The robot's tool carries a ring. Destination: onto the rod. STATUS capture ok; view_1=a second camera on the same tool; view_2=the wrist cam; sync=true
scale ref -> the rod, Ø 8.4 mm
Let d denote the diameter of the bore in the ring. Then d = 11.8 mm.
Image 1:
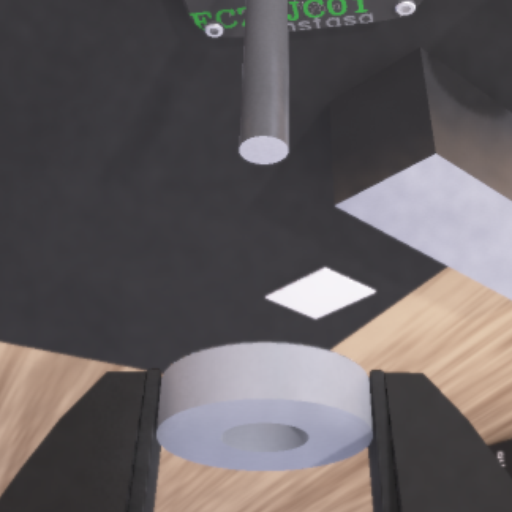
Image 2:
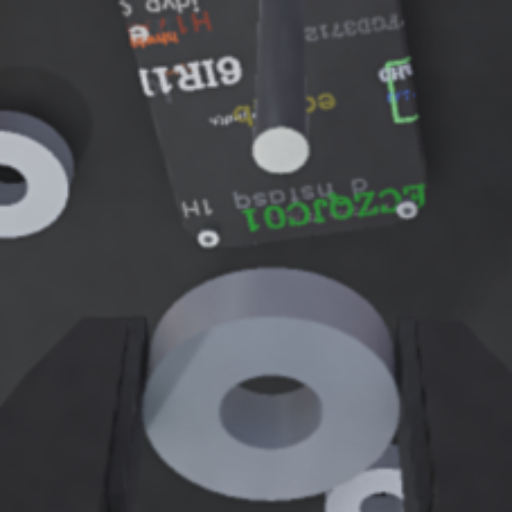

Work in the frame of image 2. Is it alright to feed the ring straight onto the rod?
Yes. It's lined up and straight, so push it straight on.
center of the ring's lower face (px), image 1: (265, 383)
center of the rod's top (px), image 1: (263, 150)
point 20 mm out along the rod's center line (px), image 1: (261, 260)
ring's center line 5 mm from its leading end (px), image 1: (265, 421)
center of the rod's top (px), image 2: (280, 150)
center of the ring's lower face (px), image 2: (271, 359)
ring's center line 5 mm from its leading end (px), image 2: (271, 396)
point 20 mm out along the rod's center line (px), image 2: (280, 250)
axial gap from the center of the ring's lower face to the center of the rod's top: 37.7 mm
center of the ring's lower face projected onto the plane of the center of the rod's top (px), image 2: (275, 146)
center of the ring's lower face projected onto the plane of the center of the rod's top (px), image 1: (269, 153)

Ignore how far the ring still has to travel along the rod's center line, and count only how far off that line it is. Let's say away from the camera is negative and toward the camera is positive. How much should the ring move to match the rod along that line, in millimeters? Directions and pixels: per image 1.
+0.8 mm

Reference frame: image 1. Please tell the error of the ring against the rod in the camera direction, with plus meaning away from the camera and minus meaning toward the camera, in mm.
+0.8 mm
